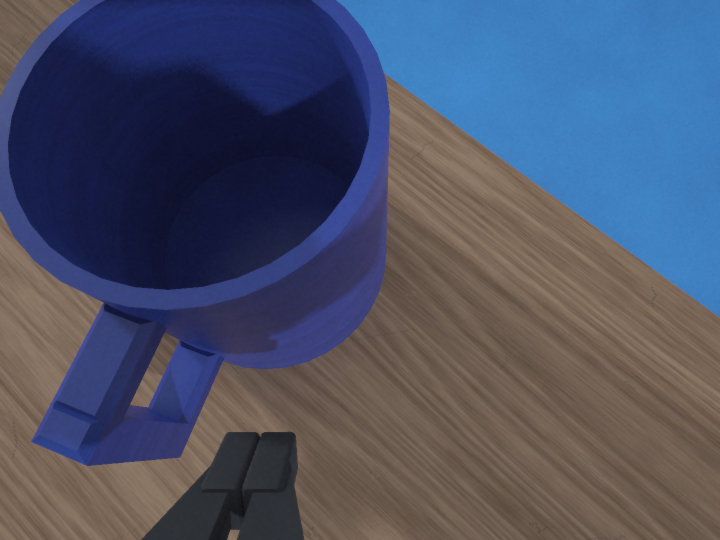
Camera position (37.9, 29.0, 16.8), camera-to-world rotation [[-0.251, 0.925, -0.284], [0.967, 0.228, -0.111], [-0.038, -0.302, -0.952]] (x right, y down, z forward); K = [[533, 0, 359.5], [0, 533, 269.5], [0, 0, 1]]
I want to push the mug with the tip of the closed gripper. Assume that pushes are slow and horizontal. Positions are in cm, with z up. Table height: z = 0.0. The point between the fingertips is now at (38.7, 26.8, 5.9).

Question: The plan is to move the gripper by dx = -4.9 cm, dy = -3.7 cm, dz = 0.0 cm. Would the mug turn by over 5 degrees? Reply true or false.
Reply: true

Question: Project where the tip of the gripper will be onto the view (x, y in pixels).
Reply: (171, 188)

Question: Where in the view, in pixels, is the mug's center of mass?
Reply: (238, 232)
